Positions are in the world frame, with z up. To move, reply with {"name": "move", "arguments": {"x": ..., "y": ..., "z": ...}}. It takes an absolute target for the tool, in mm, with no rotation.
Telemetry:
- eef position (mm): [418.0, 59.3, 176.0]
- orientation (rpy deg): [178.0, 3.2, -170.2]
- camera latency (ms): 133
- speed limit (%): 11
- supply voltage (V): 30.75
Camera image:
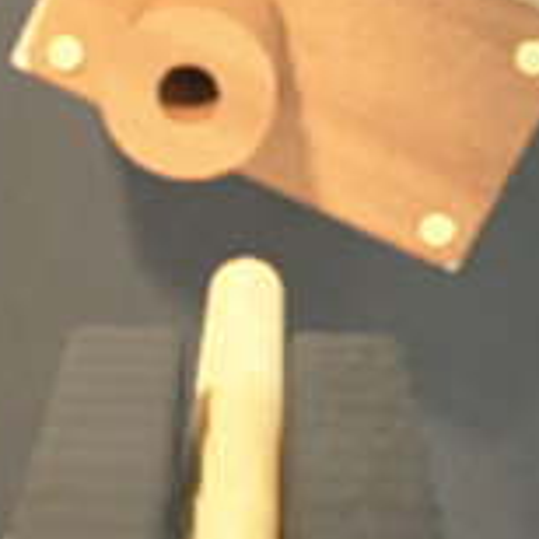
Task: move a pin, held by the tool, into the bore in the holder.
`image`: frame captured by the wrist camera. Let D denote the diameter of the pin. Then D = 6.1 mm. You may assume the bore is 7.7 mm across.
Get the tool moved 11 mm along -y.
{"name": "move", "arguments": {"x": 418.0, "y": 48.3, "z": 176.0}}
